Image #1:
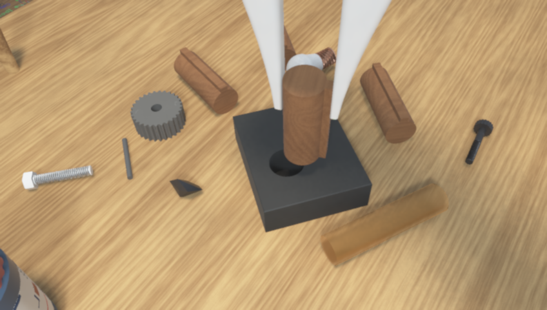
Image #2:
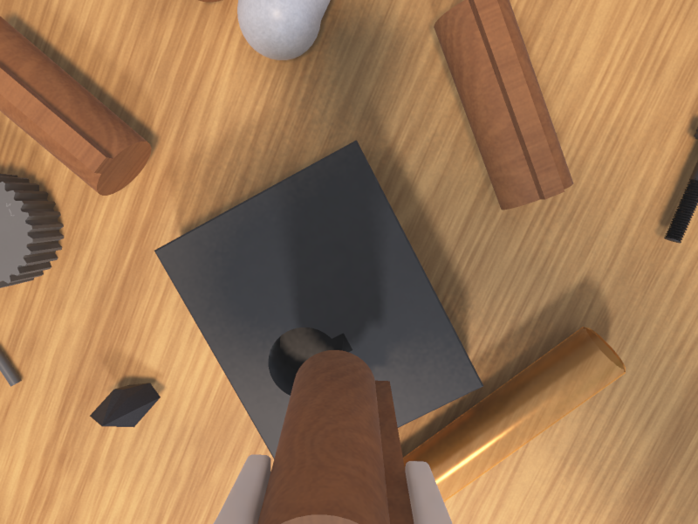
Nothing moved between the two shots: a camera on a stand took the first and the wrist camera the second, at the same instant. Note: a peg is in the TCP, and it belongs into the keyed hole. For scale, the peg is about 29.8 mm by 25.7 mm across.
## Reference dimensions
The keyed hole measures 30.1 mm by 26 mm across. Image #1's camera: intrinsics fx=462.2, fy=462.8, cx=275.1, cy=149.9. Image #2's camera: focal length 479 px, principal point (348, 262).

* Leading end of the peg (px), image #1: (302, 149)
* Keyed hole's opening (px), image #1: (286, 162)
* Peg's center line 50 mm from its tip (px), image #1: (303, 102)
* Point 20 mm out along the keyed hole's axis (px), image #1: (286, 144)
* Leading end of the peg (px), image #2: (334, 388)
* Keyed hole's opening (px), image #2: (305, 363)
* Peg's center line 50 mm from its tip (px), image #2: (326, 501)
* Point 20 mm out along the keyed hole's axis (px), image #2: (297, 384)
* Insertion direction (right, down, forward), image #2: [0.02, -0.12, 0.99]
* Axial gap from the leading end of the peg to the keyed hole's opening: 0.019 m
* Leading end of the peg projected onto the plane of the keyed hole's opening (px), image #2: (337, 368)
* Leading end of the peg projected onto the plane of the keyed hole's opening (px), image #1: (301, 166)
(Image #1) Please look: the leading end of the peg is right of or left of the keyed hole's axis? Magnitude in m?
Right, 0.011 m
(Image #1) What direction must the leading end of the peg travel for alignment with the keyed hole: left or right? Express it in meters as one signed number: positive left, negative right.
0.011
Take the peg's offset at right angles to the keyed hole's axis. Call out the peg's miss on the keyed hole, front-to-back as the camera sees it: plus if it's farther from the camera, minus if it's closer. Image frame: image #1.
-4 mm
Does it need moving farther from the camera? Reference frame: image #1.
Yes.
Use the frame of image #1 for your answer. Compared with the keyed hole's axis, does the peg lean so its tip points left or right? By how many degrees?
Left, 0.1°
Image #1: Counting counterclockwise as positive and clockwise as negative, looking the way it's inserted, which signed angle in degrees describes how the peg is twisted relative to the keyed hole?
-30.5°
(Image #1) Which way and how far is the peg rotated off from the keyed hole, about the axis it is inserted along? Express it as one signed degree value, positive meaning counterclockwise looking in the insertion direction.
-30.5°
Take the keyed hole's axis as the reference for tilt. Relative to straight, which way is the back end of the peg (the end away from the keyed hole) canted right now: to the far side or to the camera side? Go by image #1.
Camera side
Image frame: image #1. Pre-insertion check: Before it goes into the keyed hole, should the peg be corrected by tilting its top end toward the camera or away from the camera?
Its top end should be tilted 5.6° away from the camera.
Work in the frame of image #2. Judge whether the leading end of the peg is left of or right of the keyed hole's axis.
Right
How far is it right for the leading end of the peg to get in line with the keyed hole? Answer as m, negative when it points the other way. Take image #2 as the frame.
-0.012
